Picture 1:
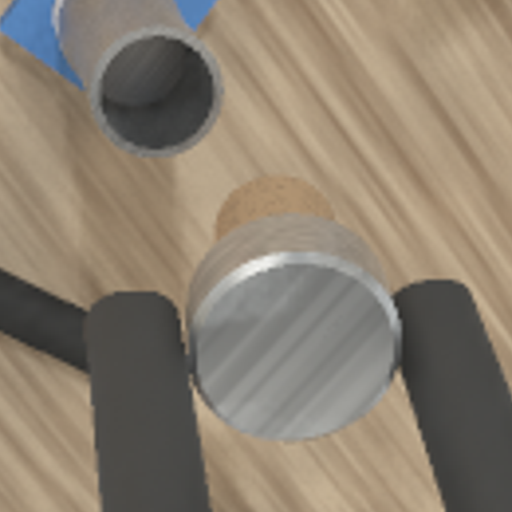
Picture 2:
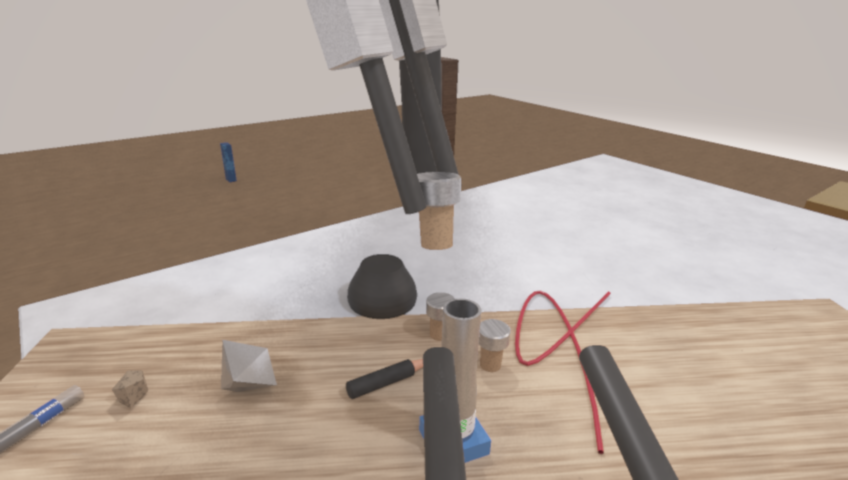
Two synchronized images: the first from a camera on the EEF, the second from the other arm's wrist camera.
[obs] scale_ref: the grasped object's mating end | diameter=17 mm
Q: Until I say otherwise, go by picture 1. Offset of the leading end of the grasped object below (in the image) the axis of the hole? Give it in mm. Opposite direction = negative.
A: 10.7
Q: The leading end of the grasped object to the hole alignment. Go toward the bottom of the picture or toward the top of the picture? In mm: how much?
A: 10.7 mm up
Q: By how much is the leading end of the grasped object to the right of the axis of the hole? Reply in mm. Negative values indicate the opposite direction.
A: 11.2
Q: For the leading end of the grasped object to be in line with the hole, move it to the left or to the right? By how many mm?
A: 11.2 mm left
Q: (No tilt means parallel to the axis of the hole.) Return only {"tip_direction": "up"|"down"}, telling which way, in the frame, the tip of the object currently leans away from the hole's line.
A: {"tip_direction": "up"}
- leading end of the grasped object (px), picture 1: (275, 231)
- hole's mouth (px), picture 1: (157, 92)
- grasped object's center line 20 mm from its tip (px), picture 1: (286, 297)
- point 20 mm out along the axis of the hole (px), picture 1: (173, 120)
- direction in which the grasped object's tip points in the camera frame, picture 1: [0.10, -0.23, 0.97]
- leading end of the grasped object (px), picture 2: (436, 245)
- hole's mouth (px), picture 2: (462, 308)
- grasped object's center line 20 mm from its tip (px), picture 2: (436, 205)
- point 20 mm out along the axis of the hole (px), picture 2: (464, 276)
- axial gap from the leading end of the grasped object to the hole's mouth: 39.7 mm
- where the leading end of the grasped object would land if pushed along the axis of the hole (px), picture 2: (434, 312)
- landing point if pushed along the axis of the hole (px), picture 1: (227, 160)
